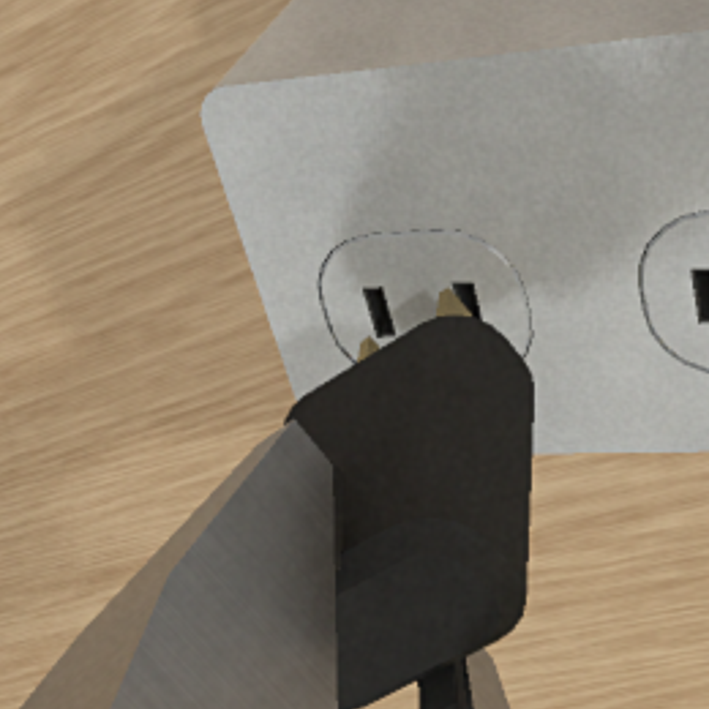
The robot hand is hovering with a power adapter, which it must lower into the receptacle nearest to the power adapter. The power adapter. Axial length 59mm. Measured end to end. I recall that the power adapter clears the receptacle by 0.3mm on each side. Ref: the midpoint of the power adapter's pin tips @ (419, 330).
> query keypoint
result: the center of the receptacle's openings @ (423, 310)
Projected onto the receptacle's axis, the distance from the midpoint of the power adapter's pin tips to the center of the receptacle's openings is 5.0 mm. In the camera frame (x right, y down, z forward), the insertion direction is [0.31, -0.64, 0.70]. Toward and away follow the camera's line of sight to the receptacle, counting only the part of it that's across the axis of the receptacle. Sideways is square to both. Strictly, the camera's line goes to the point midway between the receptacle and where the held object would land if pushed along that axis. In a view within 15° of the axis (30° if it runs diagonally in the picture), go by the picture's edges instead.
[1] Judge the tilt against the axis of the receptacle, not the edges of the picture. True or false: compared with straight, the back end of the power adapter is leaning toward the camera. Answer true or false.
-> true
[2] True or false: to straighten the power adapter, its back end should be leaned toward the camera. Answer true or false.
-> false
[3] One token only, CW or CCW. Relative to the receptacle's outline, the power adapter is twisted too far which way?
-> CCW
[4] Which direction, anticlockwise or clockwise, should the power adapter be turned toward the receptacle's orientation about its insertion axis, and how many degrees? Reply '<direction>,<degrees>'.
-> clockwise,23
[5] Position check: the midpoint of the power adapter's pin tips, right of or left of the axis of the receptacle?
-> right
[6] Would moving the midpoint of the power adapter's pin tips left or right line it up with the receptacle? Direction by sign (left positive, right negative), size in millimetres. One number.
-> 1
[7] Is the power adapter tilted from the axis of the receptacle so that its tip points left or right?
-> left
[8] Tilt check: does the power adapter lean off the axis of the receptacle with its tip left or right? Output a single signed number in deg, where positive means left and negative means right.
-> 10
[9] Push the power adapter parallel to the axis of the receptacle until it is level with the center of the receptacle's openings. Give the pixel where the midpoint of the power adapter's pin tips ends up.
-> (430, 309)
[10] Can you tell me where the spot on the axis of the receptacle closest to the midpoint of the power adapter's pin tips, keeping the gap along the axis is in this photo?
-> (412, 330)
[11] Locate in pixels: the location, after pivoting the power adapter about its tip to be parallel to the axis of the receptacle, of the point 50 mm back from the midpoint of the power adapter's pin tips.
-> (279, 584)
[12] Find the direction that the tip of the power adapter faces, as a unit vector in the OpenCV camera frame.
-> [0.09, -0.63, 0.77]
